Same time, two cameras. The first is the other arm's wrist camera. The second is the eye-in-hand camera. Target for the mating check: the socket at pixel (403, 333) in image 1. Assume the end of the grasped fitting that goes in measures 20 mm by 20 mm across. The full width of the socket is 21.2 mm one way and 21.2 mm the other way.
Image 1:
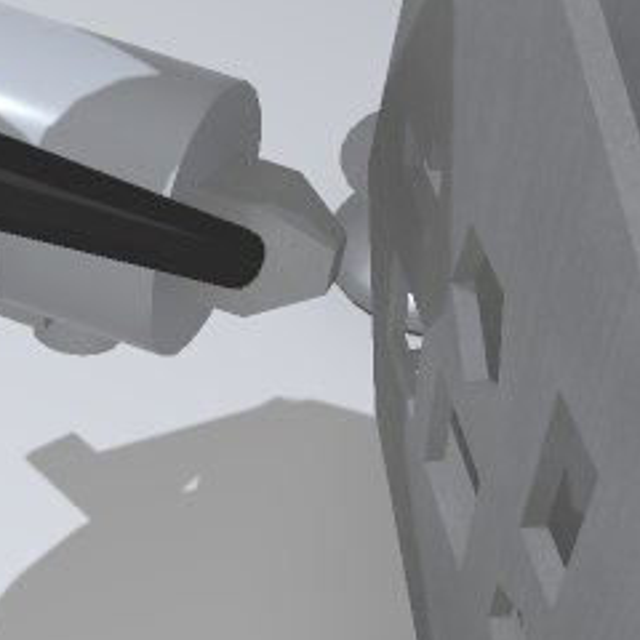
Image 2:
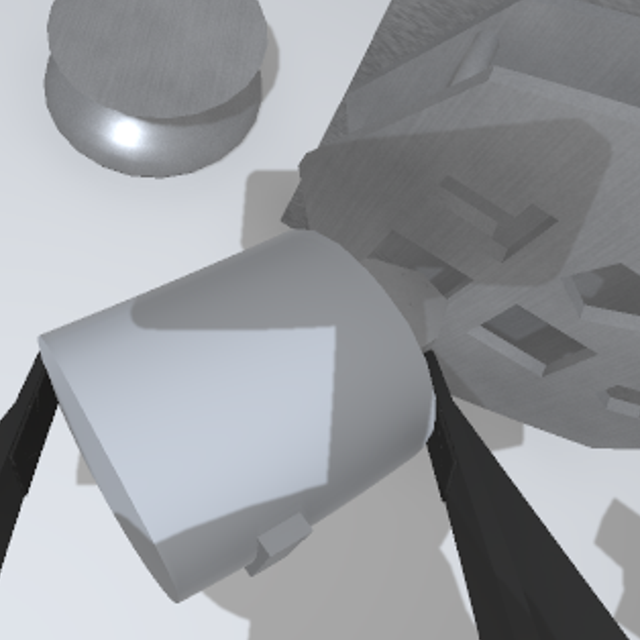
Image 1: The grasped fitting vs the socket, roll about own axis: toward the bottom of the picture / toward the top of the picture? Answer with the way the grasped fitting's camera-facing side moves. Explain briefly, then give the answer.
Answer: Across its tip, its midline runs from (331, 285) to (341, 242)
Matched to the socket, that would run from (333, 282) to (340, 245)
So it's rolled about 13° toward the top of the picture
=> up

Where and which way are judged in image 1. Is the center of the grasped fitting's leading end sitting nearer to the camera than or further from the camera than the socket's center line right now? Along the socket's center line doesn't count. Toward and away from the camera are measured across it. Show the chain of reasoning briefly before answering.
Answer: Image 1: tip at (336, 264), socket at (403, 333)
Image 2: tip at (428, 298), socket at (416, 274)
Let g be the gap along the axis, d the offset away from image 1's camera, and s the offset downward in image 1
s ≈ -13.4 mm
In image 1 it looks 10.2 mm out along the axis: 0.98 g + 0.22 d + 0.01 s = 10.2
In image 2 it looks 4.4 mm across the axis (right is positive): -0.87 d + 0.5 s = 4.4
Solving: g = 13.4 mm, d = -12.8 mm
=> nearer

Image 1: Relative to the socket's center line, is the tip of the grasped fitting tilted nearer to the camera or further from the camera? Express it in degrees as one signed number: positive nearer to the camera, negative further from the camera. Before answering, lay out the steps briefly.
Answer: If it were straight, the grasped fitting would be seen about 81° from end-on
It's seen about 99° from end-on
Its back end leans 99 - 81 = 18° further from the camera, so its tip points nearer to the camera
=> +18

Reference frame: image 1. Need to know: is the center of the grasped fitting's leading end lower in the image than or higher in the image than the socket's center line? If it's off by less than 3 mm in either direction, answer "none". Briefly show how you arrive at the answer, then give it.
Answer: Tip at (336, 264), socket at (403, 333)
Gap along the axis ≈ 13.4 mm
Pushed straight in, it lands at (412, 257)
Its miss has a component of 74.5 px toward the top of the picture
Scale that way ≈ 5.56 px/mm
Offset = 74.5 / 5.56 = 13.4 mm
=> higher

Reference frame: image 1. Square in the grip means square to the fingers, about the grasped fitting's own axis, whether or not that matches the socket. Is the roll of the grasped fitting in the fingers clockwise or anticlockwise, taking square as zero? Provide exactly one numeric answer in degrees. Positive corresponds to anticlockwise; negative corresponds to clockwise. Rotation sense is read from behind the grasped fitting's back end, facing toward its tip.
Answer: -14

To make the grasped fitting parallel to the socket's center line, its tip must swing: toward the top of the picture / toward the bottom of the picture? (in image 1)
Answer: up

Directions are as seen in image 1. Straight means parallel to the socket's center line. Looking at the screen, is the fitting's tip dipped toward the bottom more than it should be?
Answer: Yes

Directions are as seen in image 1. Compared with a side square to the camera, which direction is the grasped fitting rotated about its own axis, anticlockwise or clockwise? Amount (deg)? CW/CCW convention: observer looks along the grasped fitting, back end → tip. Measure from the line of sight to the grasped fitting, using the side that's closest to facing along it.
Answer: 26° clockwise
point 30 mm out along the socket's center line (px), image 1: (244, 349)
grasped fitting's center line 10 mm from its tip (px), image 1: (282, 246)
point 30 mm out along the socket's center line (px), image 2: (359, 383)
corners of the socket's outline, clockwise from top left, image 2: (394, 233), (473, 282), (434, 309), (364, 266)
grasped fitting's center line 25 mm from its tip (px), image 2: (331, 356)
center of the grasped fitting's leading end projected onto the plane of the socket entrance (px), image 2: (452, 247)
